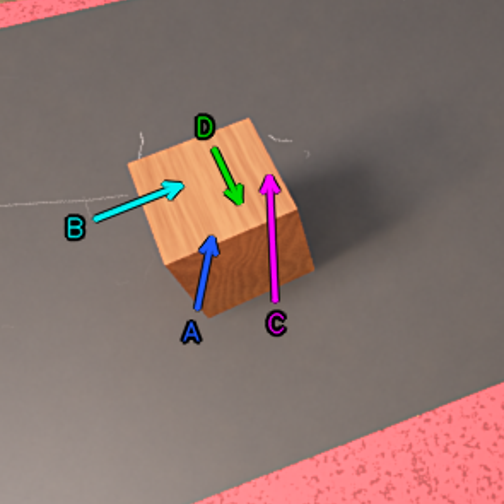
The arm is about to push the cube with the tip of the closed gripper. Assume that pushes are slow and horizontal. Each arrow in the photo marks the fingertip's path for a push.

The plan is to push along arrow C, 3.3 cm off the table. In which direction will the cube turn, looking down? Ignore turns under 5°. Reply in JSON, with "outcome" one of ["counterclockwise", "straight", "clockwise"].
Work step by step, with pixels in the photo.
The push goes from [275, 300] to [269, 177].
In the photo, it goes mostly up.
The center of mass is at [228, 221]. Projected to the push's height, it's at [221, 208].
The push's line passes right of the center of mass.
Pushing up, right of the center of mass, turns it counterclockwise.
Answer: {"outcome": "counterclockwise"}
